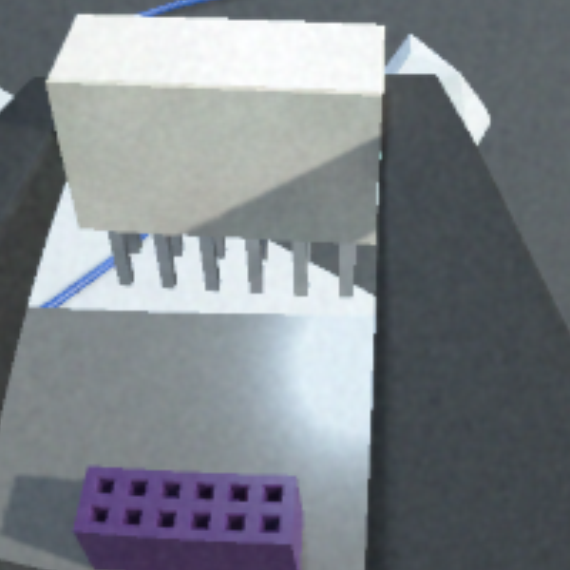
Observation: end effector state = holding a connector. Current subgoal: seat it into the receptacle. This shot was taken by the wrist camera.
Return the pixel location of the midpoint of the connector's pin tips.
(237, 271)
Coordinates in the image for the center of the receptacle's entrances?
(184, 504)
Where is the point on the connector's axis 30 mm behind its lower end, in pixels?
(219, 61)
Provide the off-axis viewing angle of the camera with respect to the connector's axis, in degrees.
42°
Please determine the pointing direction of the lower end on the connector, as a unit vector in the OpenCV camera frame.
[-0.07, 0.78, 0.62]
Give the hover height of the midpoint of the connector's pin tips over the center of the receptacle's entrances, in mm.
43.1 mm
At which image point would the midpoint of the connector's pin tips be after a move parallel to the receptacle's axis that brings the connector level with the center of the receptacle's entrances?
(275, 472)
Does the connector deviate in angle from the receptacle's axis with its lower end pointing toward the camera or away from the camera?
Away
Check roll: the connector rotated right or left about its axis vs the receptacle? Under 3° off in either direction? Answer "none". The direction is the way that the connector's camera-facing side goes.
none
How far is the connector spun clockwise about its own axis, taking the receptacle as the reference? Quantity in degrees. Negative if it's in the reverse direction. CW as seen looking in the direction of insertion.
0
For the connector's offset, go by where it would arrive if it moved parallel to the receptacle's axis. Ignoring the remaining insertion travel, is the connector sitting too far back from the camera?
Yes.
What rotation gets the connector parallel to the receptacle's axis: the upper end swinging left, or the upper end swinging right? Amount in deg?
Left, 2°
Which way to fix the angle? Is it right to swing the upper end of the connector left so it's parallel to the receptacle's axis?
Yes
